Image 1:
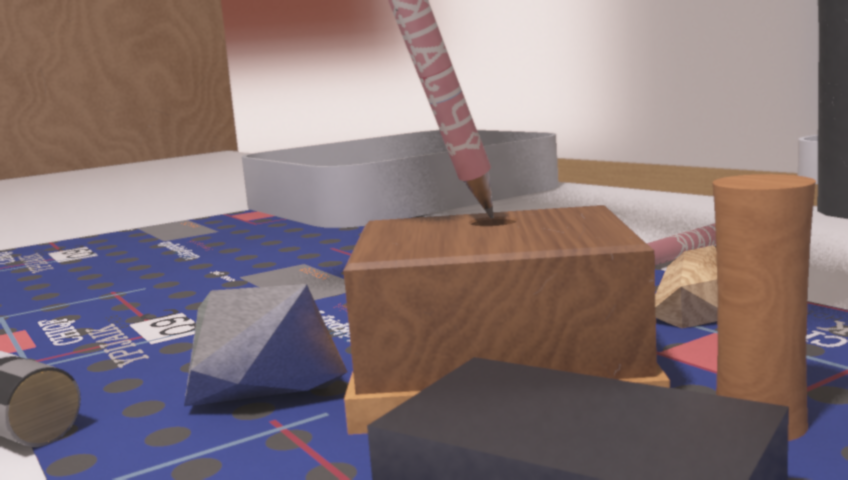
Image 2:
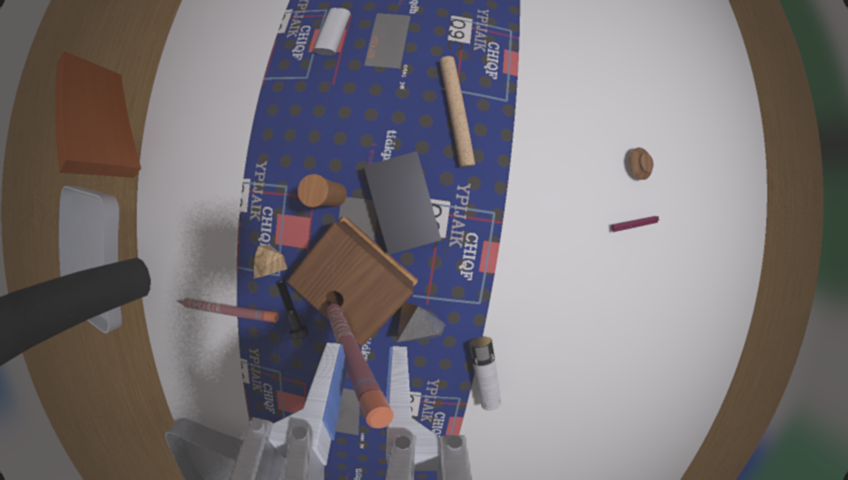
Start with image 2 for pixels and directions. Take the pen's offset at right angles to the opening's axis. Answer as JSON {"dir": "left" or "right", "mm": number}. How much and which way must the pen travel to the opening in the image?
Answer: {"dir": "right", "mm": 2.1}
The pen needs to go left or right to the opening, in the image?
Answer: Right
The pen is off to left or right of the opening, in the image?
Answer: Left
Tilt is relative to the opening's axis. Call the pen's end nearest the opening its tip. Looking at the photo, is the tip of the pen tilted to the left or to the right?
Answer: To the left.
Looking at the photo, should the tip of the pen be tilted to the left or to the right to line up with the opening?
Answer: To the right.
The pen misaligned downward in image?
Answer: Yes
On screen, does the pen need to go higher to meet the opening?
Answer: Yes
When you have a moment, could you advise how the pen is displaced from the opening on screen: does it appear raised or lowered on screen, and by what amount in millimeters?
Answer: Lowered, 2.5 mm
